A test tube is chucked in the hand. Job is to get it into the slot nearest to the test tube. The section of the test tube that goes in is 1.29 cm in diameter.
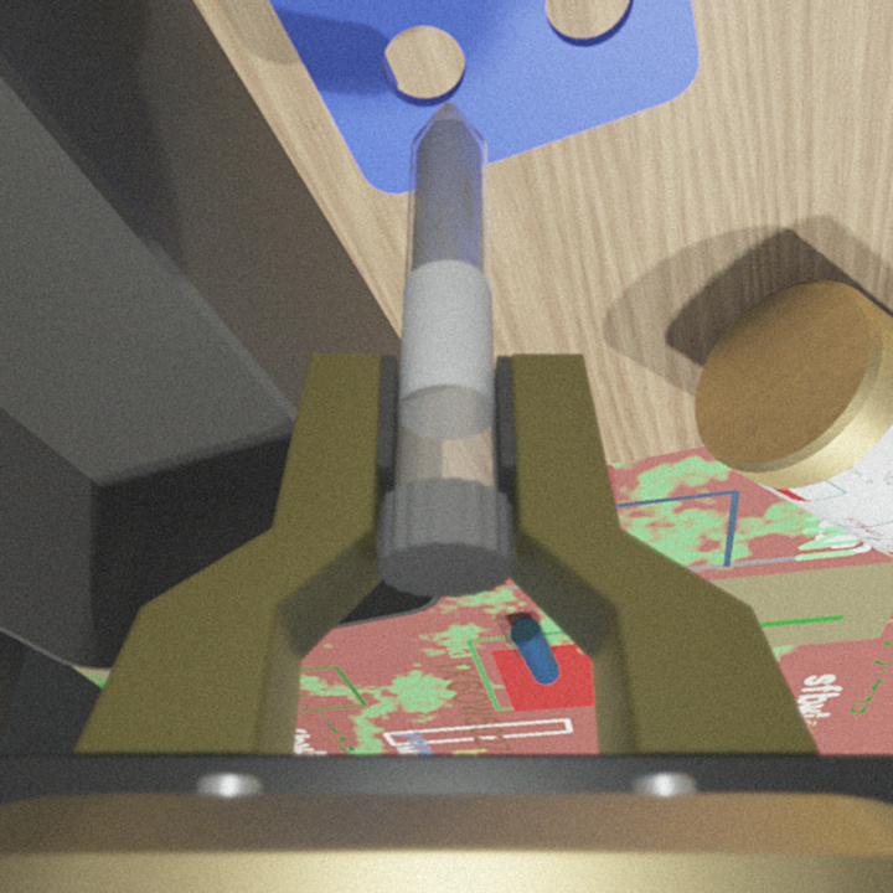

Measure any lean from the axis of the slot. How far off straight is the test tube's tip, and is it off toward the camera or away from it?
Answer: 6°, toward the camera
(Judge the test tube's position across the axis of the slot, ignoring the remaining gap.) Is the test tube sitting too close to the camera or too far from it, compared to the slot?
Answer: Too far
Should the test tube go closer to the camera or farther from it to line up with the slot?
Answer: Closer
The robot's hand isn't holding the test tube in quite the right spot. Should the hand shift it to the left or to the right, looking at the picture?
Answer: It should shift it to the left.
